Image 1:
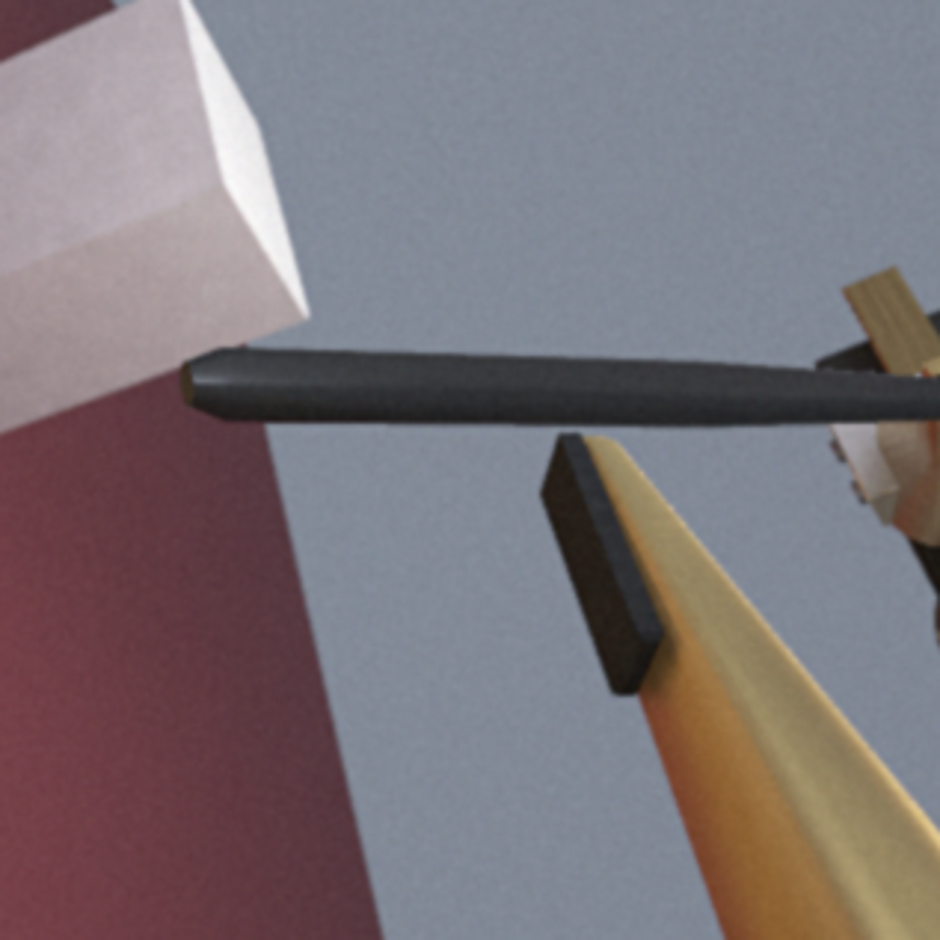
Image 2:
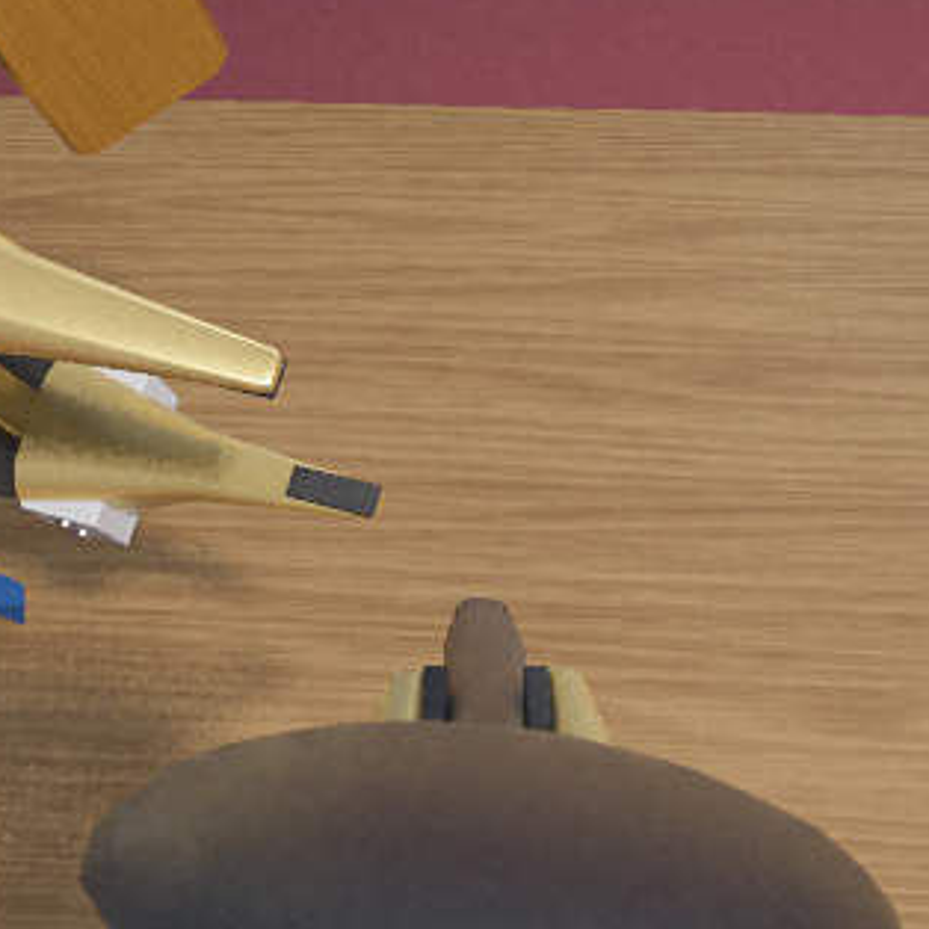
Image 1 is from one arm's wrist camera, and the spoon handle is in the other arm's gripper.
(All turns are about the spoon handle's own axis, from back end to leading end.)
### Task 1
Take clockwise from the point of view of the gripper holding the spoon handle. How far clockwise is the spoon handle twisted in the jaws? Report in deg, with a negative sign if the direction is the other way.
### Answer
+6
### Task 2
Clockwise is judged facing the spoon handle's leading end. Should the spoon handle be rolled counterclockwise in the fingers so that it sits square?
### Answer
no
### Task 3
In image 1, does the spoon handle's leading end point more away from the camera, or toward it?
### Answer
toward
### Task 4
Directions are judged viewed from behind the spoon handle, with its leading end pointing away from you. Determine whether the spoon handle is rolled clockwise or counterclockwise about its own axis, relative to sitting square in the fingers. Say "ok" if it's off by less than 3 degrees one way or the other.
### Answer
clockwise
